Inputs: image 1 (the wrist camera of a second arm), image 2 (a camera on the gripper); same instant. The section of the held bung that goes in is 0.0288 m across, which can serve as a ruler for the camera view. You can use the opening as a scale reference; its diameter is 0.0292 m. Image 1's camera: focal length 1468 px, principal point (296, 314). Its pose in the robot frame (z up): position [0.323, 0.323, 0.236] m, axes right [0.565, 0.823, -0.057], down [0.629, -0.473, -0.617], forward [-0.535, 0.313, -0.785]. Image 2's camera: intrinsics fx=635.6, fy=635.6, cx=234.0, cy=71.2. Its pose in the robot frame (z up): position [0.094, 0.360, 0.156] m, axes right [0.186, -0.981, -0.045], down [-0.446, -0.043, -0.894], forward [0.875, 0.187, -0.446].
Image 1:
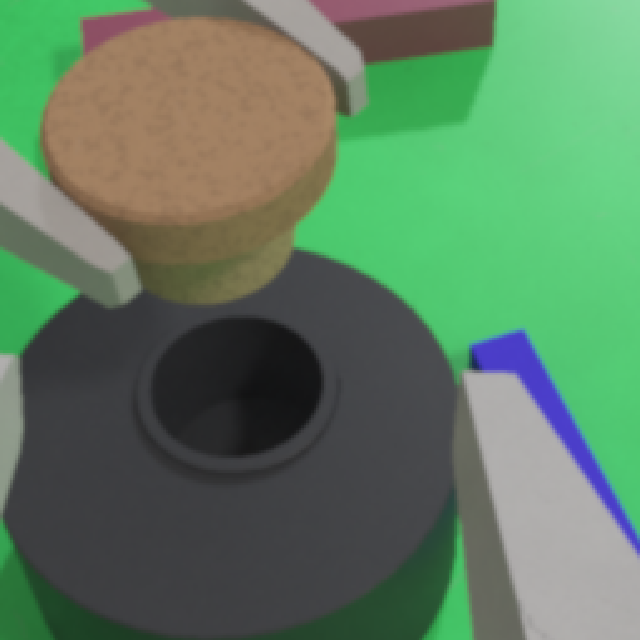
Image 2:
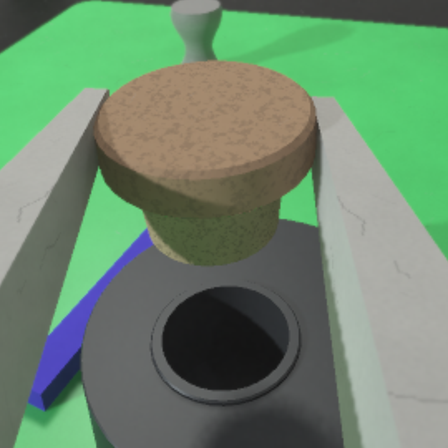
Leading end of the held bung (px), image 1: (207, 236)
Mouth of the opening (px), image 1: (236, 384)
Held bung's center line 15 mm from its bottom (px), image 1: (195, 165)
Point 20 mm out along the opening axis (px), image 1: (225, 310)
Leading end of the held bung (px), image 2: (213, 218)
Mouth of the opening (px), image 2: (225, 333)
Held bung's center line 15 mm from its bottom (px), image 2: (208, 156)
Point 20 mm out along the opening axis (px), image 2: (220, 267)
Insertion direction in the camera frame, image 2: [0.05, 0.89, 0.45]
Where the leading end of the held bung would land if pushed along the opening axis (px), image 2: (222, 342)
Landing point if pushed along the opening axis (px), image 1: (229, 374)
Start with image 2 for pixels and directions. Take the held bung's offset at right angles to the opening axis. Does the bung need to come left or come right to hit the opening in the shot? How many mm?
Right, 0.8 mm
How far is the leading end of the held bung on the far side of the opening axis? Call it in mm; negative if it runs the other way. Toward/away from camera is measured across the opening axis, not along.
-2.3
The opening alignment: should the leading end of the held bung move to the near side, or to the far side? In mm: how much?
2.3 mm to the far side
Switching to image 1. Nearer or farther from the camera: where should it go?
nearer
